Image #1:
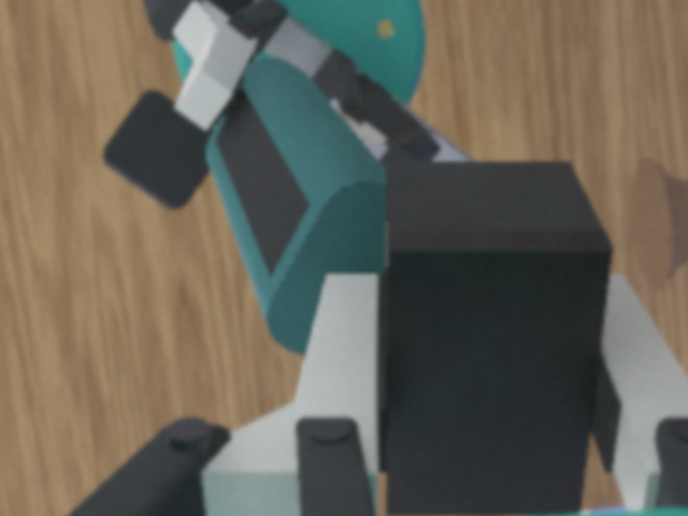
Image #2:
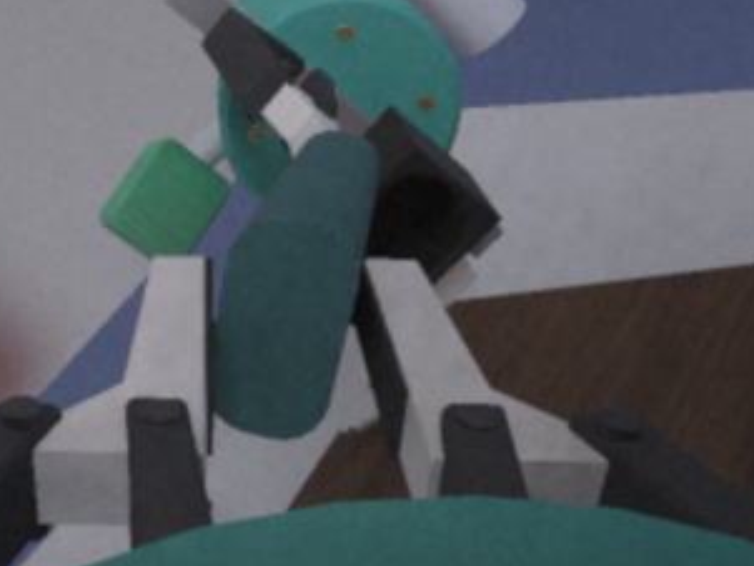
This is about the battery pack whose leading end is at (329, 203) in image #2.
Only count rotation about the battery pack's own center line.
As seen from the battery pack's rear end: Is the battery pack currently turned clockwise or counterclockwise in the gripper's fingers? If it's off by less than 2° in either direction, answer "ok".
clockwise
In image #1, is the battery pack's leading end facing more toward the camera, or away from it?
toward
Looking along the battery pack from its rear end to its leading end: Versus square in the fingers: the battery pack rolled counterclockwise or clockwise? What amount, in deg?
9° clockwise
